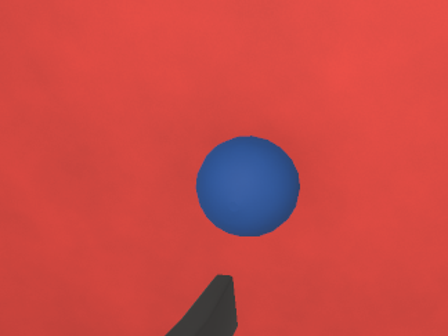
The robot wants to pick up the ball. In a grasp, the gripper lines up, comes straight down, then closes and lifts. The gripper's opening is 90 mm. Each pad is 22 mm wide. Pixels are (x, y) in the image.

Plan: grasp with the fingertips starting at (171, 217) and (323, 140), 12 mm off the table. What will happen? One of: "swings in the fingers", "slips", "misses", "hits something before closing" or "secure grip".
secure grip
